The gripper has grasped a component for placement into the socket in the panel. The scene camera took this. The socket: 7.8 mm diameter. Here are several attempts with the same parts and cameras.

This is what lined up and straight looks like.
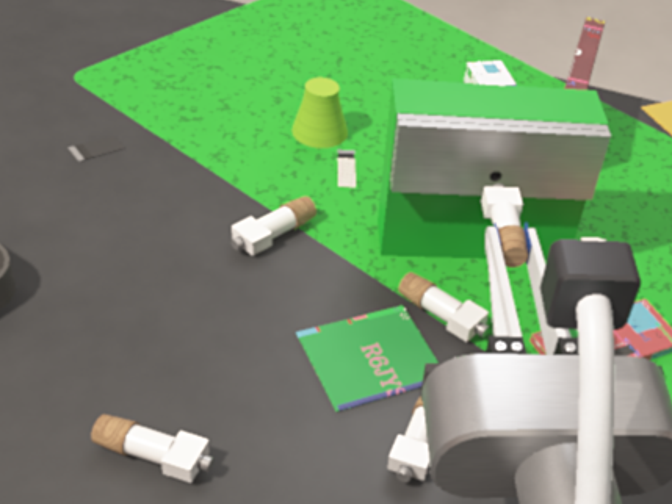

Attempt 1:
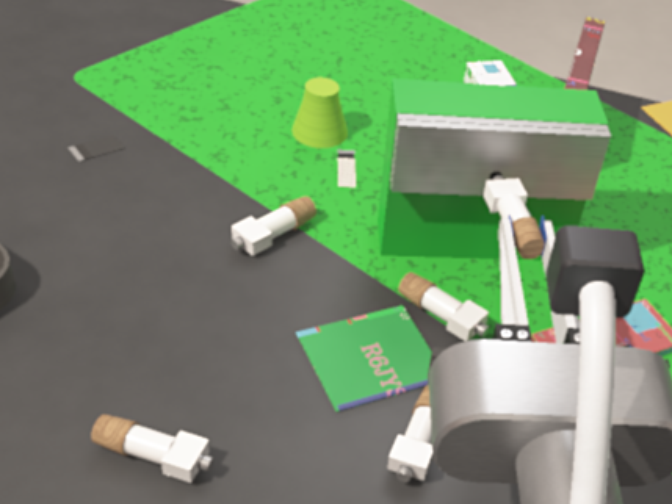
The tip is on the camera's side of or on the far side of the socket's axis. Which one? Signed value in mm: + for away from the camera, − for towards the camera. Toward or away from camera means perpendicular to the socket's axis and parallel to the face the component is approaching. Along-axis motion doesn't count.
-1.8
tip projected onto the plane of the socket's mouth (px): [496, 173]

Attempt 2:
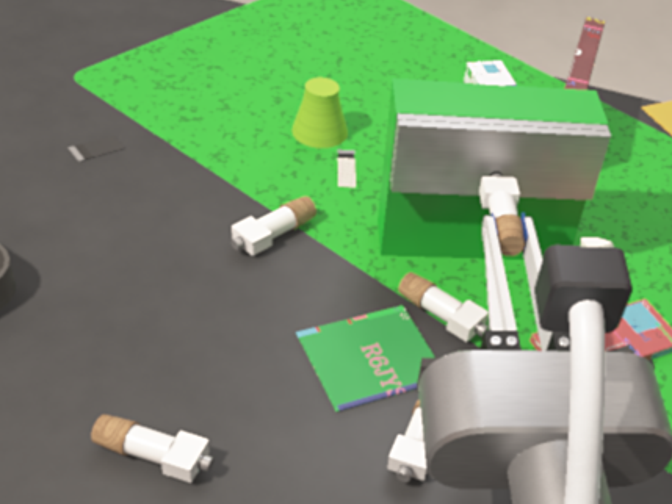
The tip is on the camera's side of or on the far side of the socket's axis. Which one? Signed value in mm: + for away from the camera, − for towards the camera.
0.0
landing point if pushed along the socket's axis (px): [495, 176]

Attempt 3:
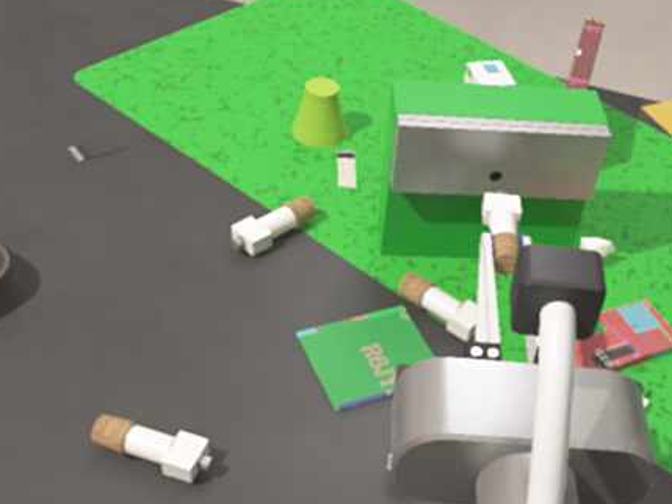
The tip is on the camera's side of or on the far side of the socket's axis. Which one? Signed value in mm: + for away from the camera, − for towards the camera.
0.0
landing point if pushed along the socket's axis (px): [495, 176]

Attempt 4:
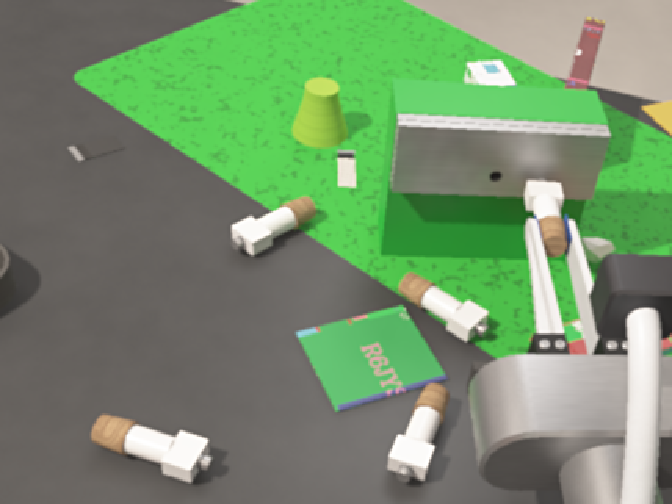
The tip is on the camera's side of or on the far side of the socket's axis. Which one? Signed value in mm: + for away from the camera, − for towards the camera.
12.5
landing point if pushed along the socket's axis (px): [540, 181]
